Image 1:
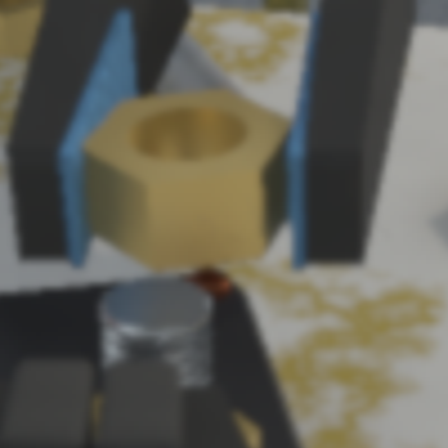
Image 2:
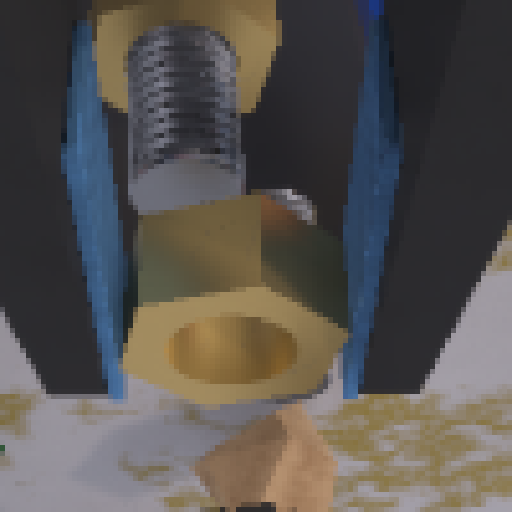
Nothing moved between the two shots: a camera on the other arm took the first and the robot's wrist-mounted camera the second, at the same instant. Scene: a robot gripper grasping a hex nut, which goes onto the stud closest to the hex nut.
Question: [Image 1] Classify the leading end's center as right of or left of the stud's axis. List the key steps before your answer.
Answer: Leading end at [193, 221], stud at [155, 302]
Gap along the axis ≈ 9.4 mm
Pushed straight on, it lands at [194, 298]
Its miss has a component of 39.6 px right
Scale that way ≈ 9.42 px/mm
Offset = 39.6 / 9.42 = 4.2 mm
=> right
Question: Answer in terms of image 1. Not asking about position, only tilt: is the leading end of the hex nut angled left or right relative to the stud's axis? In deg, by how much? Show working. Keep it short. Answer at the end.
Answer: Leading end at [193, 221]
10 mm back along its center line: [188, 135]
If it were straight, that would be at [192, 135]
The difference has a component of 4.3 px left
At about 9.86 px/mm, that's 4.3 / 9.86 = 0.4 mm
Its tail end leans asin(0.4 / 10) = 2° that way, so its leading end points right
=> right, 2 degrees
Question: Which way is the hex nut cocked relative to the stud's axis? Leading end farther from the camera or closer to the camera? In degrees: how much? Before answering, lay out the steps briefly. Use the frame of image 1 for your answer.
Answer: If it were straight, the hex nut would be seen about 60° from end-on
It's seen about 61° from end-on
Its tail end leans 61 - 60 = 1° farther from the camera, so its leading end points closer to the camera
=> closer, 1 degree
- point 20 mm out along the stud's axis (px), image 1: [150, 134]
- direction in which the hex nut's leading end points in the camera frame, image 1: [0.06, 0.89, 0.45]
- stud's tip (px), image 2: [186, 194]
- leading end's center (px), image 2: [231, 260]
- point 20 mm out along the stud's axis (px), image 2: [193, 364]
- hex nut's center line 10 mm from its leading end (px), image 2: [231, 350]
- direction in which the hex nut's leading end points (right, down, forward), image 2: [0.01, -0.86, 0.51]
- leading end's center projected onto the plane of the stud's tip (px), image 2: [226, 184]
